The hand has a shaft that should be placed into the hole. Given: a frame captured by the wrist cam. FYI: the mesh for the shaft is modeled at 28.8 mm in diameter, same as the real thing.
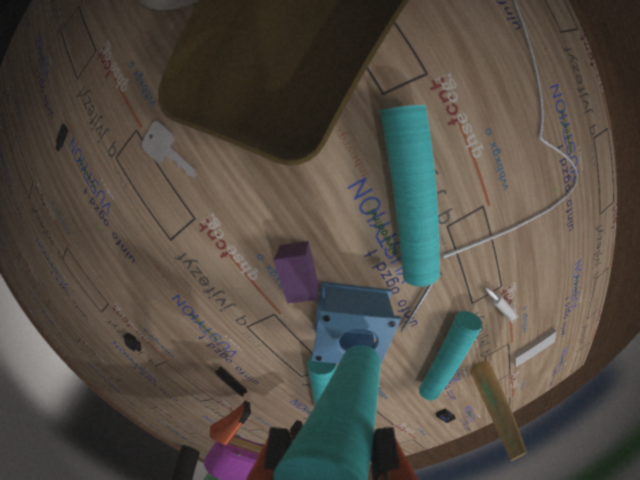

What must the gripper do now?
Swing the shaft's rear end 8 deg to the right and 33 deg further from the camera, pivoting on its leading end. Shift the shaft 1 mm to the left and 2 mm nearer to the camera. Then guide it straight in.
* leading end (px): [360, 363]
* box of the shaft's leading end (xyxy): [341, 345, 380, 380]
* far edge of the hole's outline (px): [359, 355]
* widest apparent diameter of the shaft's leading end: 39 px
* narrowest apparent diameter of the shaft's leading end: 35 px
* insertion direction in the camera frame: [0.00, -0.44, 0.90]
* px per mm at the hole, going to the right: 1.3
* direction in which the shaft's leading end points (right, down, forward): [0.21, 0.09, 0.97]
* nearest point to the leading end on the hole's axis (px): [359, 361]
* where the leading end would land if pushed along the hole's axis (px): [358, 345]
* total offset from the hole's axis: 2 mm
